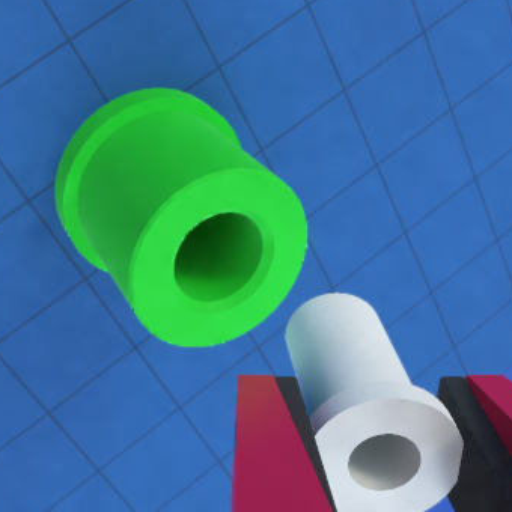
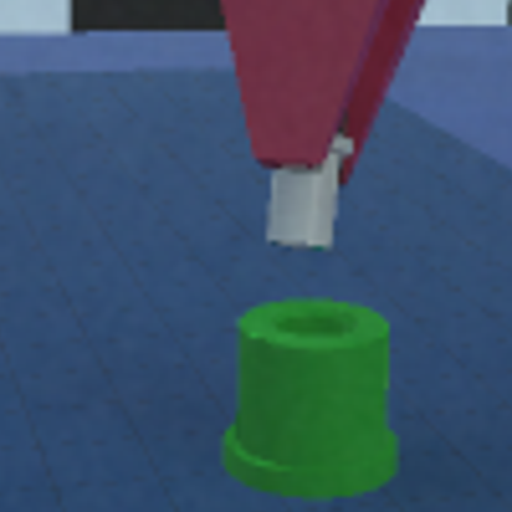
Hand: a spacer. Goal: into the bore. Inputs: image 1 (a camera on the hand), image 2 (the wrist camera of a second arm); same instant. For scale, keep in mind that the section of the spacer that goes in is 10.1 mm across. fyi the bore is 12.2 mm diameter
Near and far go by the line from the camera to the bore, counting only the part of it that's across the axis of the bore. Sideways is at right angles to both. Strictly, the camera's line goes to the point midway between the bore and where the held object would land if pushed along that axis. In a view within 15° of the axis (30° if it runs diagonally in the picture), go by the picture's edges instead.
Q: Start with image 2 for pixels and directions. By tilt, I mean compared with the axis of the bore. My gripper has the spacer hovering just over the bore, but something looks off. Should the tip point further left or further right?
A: Further right.

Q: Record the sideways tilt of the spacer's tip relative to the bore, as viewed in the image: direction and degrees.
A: Left, 4.0°

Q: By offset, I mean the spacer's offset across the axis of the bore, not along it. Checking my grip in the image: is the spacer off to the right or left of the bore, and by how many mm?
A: Left, 2.9 mm

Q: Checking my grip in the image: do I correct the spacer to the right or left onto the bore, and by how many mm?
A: Right, 2.9 mm

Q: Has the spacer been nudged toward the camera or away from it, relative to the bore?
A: Toward it

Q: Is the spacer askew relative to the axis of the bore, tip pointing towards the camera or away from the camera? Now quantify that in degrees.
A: 20.7 deg towards

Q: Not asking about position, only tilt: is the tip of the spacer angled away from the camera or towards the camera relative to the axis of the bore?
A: towards
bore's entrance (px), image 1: (223, 262)
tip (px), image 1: (332, 333)
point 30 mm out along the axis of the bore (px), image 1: (390, 445)
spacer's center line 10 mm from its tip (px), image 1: (360, 402)
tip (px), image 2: (298, 246)
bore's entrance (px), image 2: (314, 321)
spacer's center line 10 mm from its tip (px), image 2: (304, 182)
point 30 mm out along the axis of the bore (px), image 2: (320, 138)
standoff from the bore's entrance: 1.40 cm
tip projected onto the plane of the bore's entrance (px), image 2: (295, 332)
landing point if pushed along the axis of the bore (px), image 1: (264, 265)
